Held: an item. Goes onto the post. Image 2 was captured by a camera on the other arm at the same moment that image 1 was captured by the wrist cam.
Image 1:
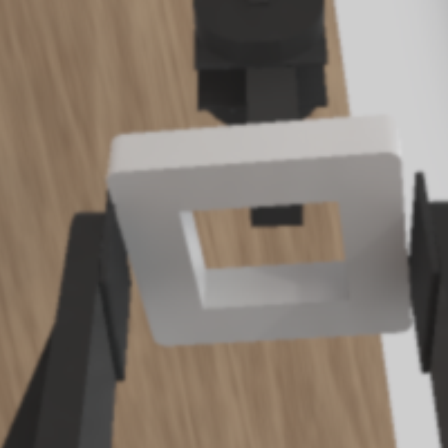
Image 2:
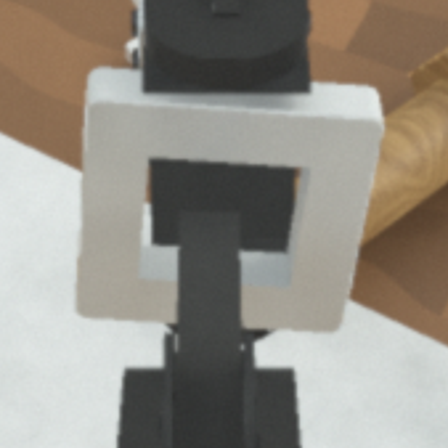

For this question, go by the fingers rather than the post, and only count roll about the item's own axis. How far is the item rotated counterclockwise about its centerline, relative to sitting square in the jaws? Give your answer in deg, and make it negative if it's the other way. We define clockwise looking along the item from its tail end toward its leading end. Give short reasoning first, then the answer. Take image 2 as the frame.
Across its leading end, its midline runs from (79, 215) to (362, 233)
Square in the fingers, that would run from (79, 226) to (364, 223)
So it's rolled about 5° counterclockwise
=> +5
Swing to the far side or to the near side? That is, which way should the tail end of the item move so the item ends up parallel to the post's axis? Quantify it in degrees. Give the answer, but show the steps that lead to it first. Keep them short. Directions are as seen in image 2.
Leading end at (221, 224)
10 mm back along its center line: (220, 173)
If it were straight, that would be at (221, 170)
The difference has a component of 2.1 px to the far side
At about 6.23 px/mm, that's 2.1 / 6.23 = 0.3 mm
Its tail end leans asin(0.3 / 10) = 2° that way, so its leading end points to the near side
=> 2° to the near side
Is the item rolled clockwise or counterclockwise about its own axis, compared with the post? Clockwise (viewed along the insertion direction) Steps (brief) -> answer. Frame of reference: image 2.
Across its leading end, its midline runs from (79, 215) to (362, 233)
Matched to the post, that would run from (79, 226) to (364, 223)
So it's rolled about 5° counterclockwise
=> Counterclockwise
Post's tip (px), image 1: (276, 208)
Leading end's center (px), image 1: (267, 217)
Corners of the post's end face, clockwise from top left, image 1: (248, 191), (303, 189), (303, 225), (250, 227)
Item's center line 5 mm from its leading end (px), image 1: (267, 249)
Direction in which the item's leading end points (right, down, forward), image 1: [0.04, -0.67, 0.74]
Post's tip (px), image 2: (209, 233)
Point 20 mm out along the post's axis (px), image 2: (209, 127)
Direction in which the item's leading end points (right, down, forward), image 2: [0.01, 0.62, -0.78]
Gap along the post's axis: 2.9 mm
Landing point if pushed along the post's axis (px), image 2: (222, 241)
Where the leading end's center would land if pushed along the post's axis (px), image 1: (267, 201)
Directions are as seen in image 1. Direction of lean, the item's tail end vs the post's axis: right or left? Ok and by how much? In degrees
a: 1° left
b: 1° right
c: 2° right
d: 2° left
d
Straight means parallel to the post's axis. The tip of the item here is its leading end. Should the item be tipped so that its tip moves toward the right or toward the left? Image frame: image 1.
Its tip should move toward the left.
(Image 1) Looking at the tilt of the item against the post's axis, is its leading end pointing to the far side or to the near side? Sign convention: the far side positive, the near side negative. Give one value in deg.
-1
